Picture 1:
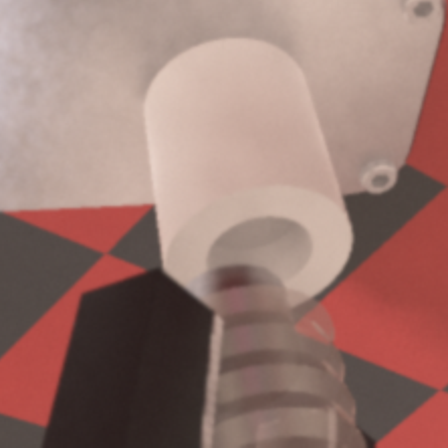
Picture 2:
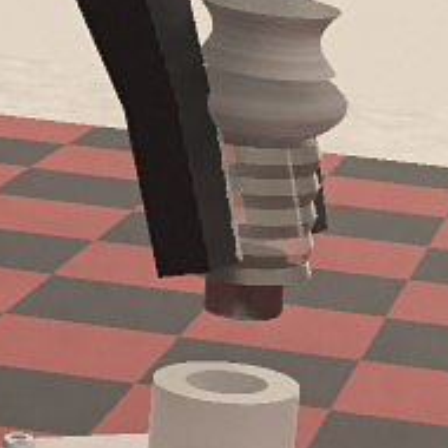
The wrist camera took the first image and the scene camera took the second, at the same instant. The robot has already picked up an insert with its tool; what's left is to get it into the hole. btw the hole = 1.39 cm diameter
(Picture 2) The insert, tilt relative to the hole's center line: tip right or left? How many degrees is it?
0°

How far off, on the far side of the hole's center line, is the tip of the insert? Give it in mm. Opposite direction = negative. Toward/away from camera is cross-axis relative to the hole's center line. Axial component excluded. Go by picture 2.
7.2

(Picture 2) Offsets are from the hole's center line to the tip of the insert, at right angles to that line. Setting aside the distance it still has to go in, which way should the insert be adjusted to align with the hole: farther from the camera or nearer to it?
Nearer
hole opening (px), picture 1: (260, 254)
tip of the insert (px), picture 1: (229, 300)
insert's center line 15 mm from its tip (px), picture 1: (250, 412)
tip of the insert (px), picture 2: (242, 311)
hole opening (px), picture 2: (226, 382)
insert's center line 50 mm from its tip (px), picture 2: (267, 15)
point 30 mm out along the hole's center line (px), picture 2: (241, 205)
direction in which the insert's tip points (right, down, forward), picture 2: [-0.08, 0.97, 0.22]
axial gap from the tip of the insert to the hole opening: 10.5 mm
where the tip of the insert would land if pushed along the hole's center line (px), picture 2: (237, 371)
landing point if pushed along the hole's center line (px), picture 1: (217, 233)

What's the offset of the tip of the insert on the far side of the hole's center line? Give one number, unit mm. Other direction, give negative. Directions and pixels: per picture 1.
-5.8

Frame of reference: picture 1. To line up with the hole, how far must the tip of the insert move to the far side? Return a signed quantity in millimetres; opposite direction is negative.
5.8
